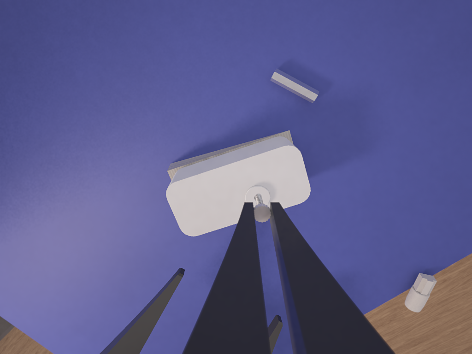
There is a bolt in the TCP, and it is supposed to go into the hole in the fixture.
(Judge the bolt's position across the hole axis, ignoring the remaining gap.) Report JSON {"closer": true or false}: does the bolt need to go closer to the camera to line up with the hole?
{"closer": false}
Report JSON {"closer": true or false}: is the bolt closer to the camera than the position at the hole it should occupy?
{"closer": true}
